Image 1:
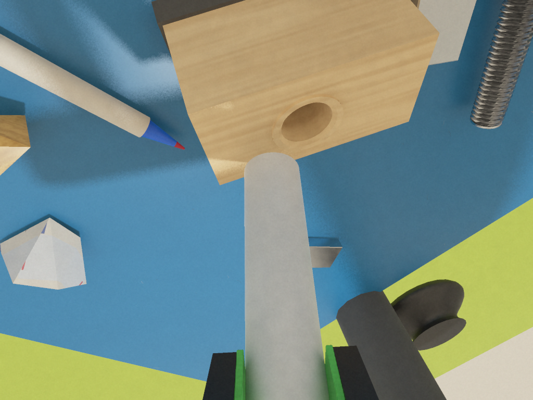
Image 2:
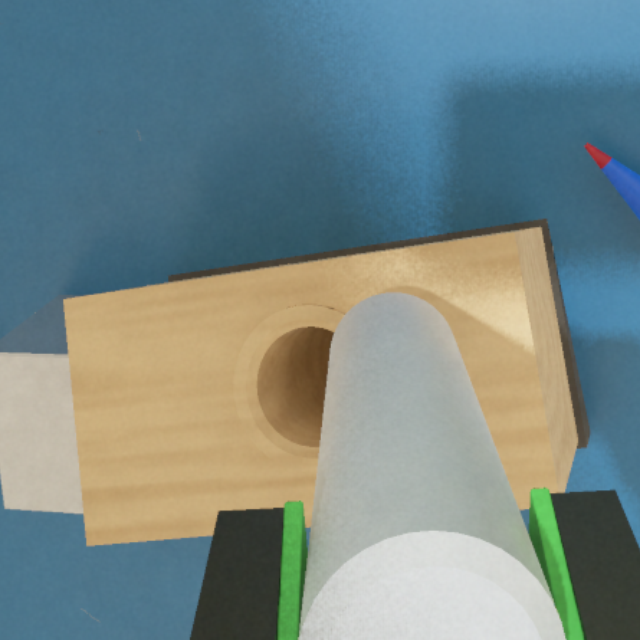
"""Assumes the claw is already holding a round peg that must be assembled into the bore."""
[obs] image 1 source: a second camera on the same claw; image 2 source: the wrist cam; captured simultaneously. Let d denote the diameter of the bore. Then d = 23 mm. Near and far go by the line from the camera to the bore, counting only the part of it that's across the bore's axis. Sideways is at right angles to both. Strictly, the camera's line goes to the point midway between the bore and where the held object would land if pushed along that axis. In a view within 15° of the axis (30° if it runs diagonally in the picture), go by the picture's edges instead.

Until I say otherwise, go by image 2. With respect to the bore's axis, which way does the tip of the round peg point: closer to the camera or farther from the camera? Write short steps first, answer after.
Tip at [392, 352]
50 mm back along its center line: [405, 454]
If it were straight, that would be at [303, 405]
The difference has a component of 62.8 px closer to the camera
At about 7.24 px/mm, that's 62.8 / 7.24 = 8.7 mm
Its rear end leans asin(8.7 / 50) = 10° that way, so its tip points farther from the camera
Answer: Farther
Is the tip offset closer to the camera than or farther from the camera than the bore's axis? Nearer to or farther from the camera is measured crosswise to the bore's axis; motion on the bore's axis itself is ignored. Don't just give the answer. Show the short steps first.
Image 2: tip at [392, 352], bore at [308, 387]
Image 1: tip at [271, 168], bore at [308, 125]
Let g be the gap along the axis, d the offset away from image 2's camera, and s the offset downward in image 2
s ≈ 2.0 mm
In image 2 it looks -16.1 mm out along the axis: 0.36 g + 0.93 d - 0.01 s = -16.1
In image 1 it looks 8.4 mm out along the axis: 0.8 g - 0.05 d - 0.59 s = 8.4
Solving: g = 10.6 mm, d = -21.4 mm
Answer: Closer
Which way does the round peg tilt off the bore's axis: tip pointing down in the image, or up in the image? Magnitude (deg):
14° up
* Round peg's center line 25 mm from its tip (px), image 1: [274, 217]
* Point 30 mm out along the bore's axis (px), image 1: [336, 183]
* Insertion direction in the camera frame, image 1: [-0.31, -0.82, 0.48]
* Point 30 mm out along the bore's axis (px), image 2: [251, 419]
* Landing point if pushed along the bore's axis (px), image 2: [406, 345]
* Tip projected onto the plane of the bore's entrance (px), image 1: [263, 149]
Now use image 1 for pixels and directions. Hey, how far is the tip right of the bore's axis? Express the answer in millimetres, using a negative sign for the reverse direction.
-21.3
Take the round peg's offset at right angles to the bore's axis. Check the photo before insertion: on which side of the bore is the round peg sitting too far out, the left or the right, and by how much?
The left, 21.3 mm
